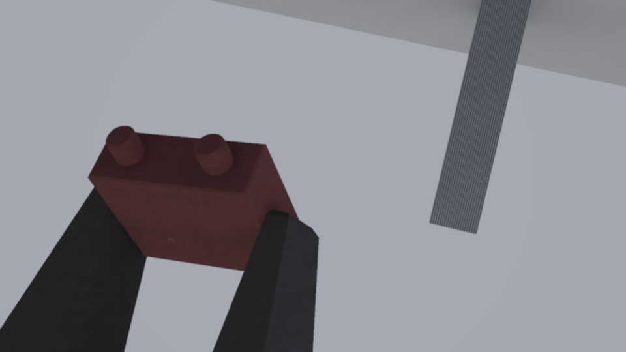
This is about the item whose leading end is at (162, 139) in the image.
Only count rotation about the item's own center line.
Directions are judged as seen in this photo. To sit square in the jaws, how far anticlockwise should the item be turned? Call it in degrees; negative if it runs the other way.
-6

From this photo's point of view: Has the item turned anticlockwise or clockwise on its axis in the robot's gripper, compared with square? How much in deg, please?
Anticlockwise, 6 degrees

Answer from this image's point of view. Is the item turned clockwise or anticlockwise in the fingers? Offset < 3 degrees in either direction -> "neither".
Anticlockwise

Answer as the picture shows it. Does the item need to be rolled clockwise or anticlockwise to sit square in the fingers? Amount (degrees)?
Clockwise, 6 degrees
